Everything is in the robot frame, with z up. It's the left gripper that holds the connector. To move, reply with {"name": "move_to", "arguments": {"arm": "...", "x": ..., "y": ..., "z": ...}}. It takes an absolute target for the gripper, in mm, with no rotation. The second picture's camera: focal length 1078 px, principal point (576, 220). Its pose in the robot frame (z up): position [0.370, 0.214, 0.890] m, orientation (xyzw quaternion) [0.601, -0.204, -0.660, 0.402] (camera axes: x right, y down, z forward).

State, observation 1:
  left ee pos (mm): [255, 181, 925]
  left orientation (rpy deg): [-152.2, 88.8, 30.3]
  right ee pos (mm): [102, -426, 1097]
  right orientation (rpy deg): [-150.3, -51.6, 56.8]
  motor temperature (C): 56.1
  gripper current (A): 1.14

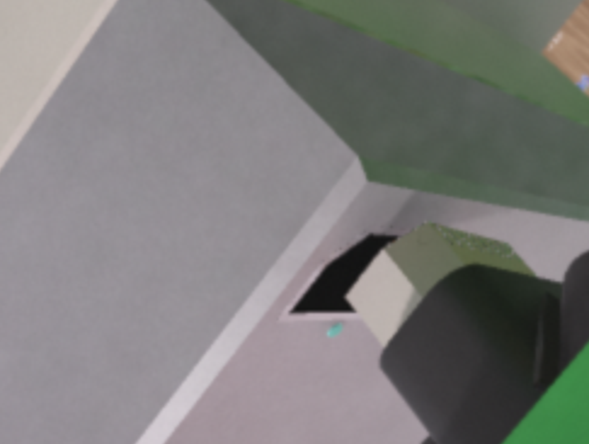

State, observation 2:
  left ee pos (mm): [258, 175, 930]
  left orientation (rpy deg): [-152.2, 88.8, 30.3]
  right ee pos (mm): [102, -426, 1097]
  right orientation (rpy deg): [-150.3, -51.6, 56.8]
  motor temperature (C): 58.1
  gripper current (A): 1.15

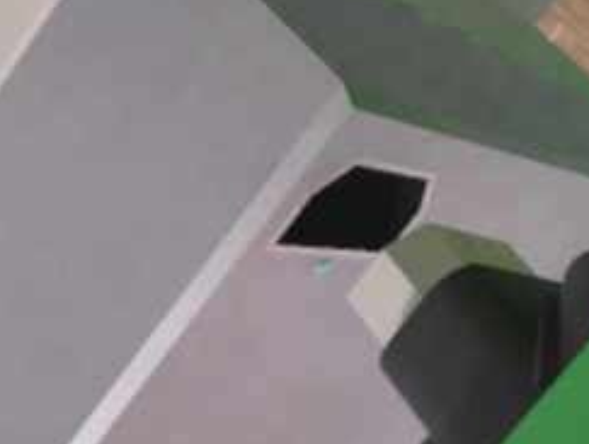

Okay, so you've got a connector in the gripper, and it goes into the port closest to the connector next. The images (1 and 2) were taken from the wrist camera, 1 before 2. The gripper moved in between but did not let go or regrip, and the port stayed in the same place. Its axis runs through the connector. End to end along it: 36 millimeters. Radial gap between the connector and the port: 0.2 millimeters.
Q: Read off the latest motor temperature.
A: 58.1 C
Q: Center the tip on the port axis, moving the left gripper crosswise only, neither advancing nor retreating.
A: {"name": "move_to", "arguments": {"arm": "left", "x": 261, "y": 177, "z": 931}}
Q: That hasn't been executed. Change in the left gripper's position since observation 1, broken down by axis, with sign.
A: [3, -6, 5]
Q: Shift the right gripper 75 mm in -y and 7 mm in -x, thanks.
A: {"name": "move_to", "arguments": {"arm": "right", "x": 95, "y": -501, "z": 1097}}
